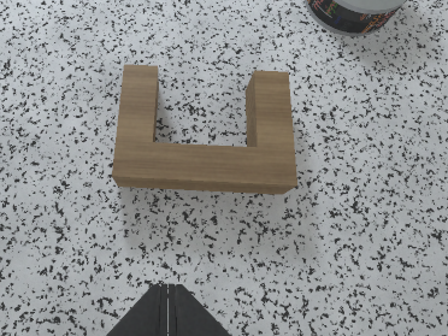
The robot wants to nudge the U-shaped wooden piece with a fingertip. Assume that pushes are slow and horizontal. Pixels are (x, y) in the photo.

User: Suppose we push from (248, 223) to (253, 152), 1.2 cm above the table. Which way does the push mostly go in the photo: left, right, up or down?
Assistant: up

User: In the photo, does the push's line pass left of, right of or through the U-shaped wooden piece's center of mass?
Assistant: Right of it

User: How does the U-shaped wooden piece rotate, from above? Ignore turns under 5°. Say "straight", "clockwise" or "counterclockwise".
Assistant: counterclockwise
